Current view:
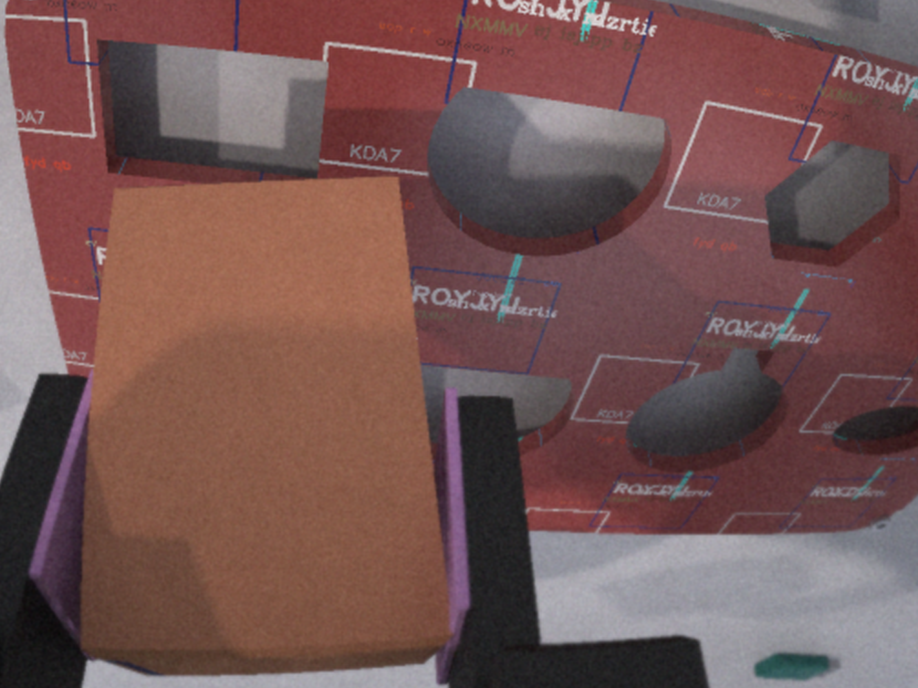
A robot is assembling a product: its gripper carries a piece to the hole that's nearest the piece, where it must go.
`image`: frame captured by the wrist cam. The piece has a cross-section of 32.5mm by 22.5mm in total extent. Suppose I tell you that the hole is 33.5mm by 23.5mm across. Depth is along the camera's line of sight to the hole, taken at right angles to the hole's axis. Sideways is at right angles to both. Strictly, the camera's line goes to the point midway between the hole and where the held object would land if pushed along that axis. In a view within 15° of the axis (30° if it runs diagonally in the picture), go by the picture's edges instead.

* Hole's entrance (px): [209, 120]
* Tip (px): [262, 234]
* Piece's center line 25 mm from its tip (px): [264, 423]
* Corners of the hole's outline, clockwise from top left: [96, 39], [328, 61], [315, 196], [107, 172]
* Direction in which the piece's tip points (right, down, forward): [-0.11, -0.83, 0.55]
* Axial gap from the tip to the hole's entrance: 23.0 mm
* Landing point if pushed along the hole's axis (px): [287, 134]
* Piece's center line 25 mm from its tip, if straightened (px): [226, 391]
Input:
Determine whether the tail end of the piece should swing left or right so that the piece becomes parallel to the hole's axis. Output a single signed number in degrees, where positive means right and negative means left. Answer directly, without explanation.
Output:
-12
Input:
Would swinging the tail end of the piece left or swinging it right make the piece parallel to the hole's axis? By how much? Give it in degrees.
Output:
12° left
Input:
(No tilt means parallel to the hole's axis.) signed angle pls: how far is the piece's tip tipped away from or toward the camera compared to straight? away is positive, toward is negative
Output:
-12°
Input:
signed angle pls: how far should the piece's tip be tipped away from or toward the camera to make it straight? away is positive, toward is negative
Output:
+12°
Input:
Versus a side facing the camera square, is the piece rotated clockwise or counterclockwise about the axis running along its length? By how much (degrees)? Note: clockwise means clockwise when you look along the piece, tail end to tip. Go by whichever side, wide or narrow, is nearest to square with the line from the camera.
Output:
5° counterclockwise
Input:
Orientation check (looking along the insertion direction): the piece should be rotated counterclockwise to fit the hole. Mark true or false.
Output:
False
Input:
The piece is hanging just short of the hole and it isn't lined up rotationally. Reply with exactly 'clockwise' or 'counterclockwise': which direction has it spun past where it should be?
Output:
counterclockwise
